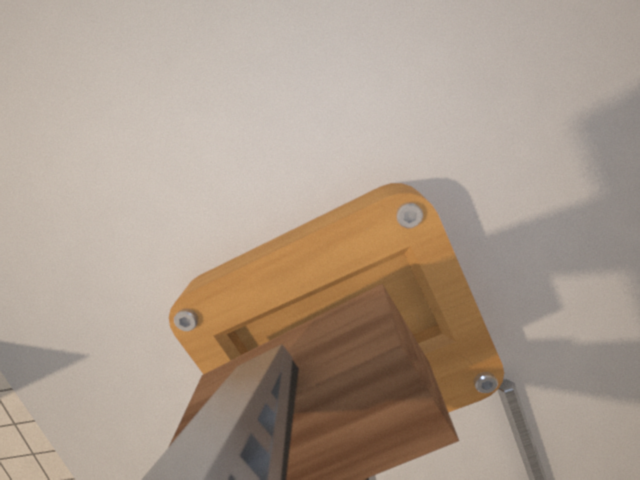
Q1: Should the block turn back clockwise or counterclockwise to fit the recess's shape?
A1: clockwise
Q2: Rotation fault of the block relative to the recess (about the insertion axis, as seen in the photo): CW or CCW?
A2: CCW
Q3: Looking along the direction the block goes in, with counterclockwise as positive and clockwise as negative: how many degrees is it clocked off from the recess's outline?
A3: 3°
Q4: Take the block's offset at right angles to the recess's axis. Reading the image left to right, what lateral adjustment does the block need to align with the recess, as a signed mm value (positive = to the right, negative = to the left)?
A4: +5 mm
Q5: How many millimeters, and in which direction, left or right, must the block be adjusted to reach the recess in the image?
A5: 5 mm, right
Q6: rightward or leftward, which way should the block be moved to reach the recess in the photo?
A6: rightward
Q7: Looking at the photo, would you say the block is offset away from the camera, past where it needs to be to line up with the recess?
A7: Yes
